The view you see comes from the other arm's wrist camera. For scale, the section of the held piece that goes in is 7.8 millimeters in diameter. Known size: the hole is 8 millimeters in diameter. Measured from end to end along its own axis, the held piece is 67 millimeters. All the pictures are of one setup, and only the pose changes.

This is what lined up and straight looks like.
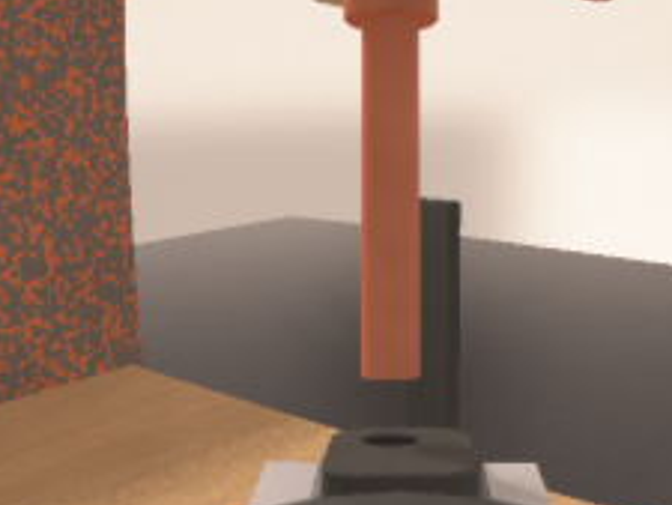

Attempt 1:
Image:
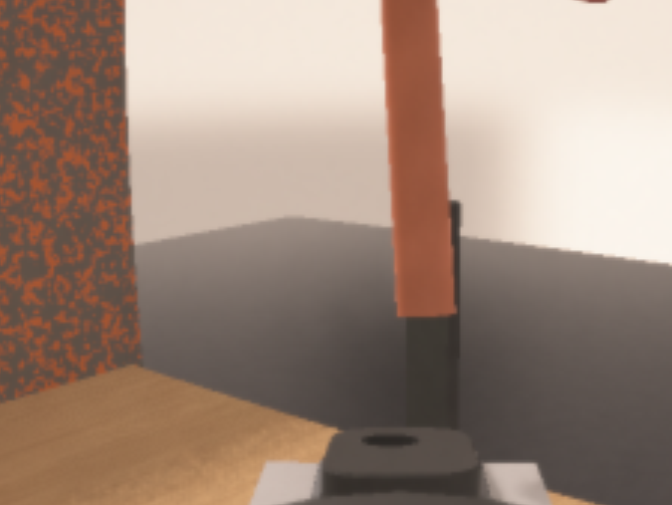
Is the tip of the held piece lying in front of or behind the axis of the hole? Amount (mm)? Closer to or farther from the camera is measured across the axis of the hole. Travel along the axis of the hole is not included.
Behind, 2 mm
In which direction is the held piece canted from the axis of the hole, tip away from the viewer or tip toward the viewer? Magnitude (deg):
Away, 1 deg
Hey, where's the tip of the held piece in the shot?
(426, 314)
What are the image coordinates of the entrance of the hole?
(390, 440)

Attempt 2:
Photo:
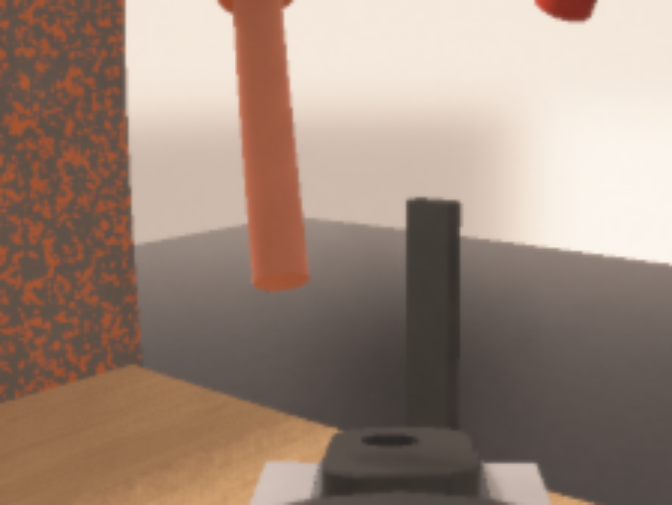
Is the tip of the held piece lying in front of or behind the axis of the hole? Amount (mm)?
Behind, 5 mm
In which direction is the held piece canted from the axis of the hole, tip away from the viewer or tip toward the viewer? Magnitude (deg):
Toward, 20 deg
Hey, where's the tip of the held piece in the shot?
(281, 281)
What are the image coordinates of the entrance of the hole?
(390, 440)

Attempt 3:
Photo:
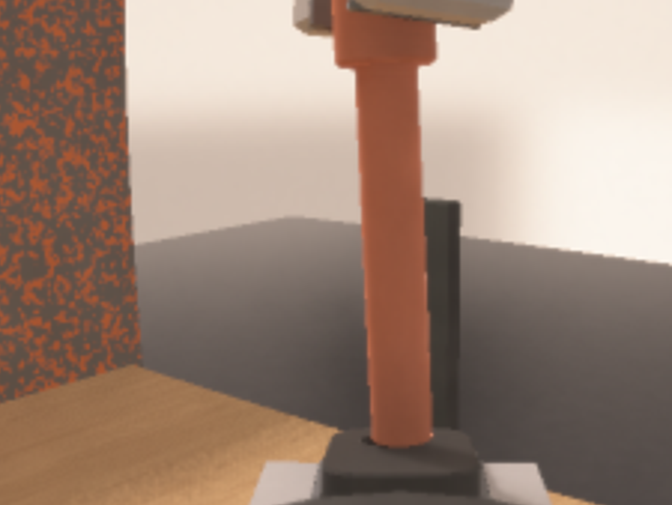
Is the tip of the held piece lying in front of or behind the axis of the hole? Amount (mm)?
In front, 4 mm
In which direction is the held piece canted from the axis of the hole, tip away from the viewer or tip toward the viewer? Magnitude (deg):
Away, 6 deg
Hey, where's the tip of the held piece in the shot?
(402, 437)
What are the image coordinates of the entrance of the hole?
(390, 440)
